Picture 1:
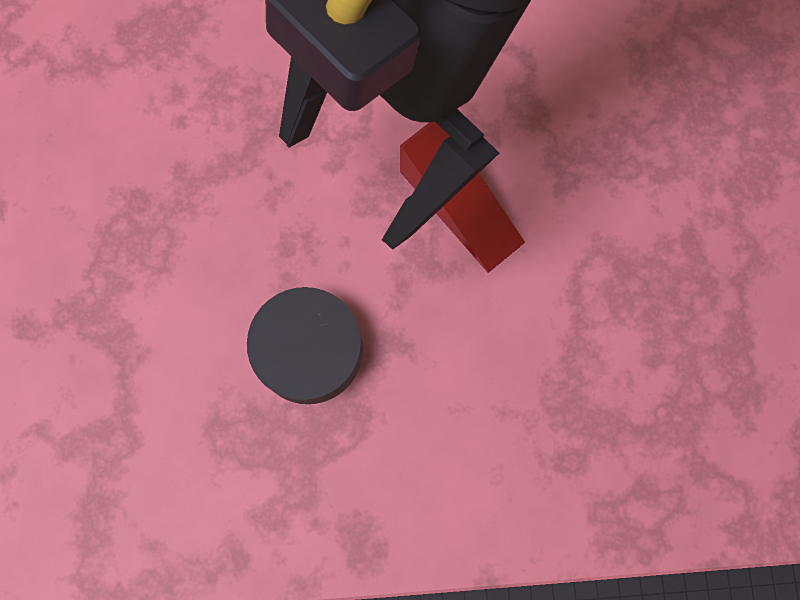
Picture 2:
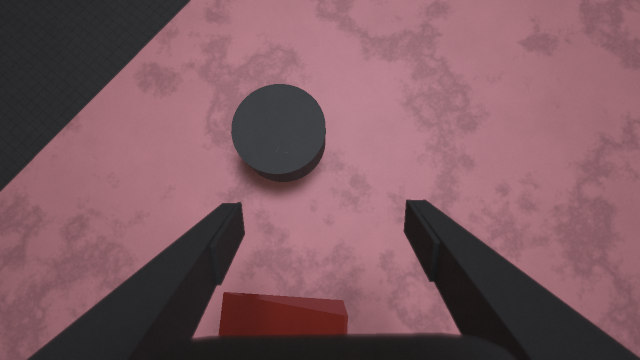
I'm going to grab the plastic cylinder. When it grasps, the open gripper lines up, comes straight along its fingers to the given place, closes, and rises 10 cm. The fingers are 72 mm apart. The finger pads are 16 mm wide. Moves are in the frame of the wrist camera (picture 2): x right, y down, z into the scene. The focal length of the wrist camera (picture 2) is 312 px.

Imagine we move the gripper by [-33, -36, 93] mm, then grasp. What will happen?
It's held firmly, and lifts cleanly.
